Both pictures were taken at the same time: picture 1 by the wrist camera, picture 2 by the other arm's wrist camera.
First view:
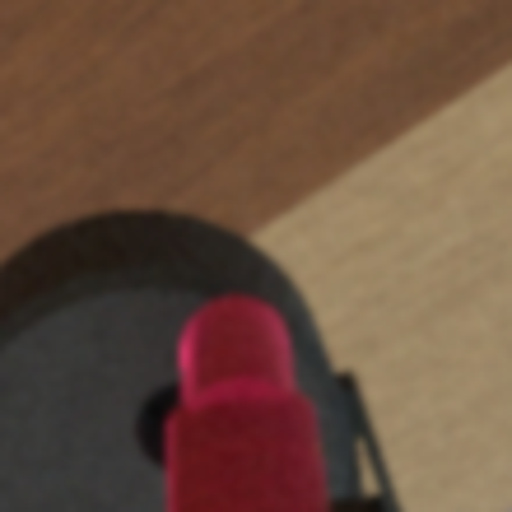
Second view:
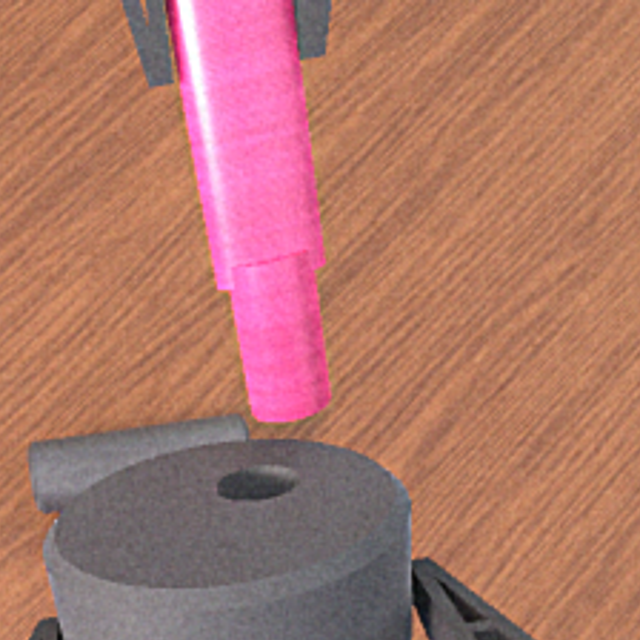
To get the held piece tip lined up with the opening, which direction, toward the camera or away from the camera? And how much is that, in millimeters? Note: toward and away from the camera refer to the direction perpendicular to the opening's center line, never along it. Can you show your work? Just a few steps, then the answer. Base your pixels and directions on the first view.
The first view: tip at [235, 344], opening at [185, 428]
The second view: tip at [291, 407], opening at [257, 482]
Let g be the gap along the axis, d the offset away from the first view's camera, and s the offset to the right in the first view
s ≈ 7.9 mm
In the first view it looks -8.5 mm out along the axis: 0.45 g + 0.89 d - 0.04 s = -8.5
In the second view it looks 10.7 mm out along the axis: 0.92 g - 0.38 d + 0.04 s = 10.7
Solving: g = 6.2 mm, d = -12.3 mm
So: Away, 12.3 mm
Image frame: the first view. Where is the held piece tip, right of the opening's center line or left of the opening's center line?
Right
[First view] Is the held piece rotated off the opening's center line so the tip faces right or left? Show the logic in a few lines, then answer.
Tip at [235, 344]
30 mm back along its center line: [244, 465]
If it were straight, that would be at [265, 464]
The difference has a component of 20.5 px left
At about 9.87 px/mm, that's 20.5 / 9.87 = 2.1 mm
Its rear end leans asin(2.1 / 30) = 4° that way, so its tip points right
So: Right
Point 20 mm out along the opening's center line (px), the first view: [198, 506]
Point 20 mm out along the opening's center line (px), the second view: [242, 345]
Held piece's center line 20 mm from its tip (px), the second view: [270, 272]
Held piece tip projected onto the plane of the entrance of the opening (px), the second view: [294, 445]
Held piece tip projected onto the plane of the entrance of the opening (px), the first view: [229, 323]
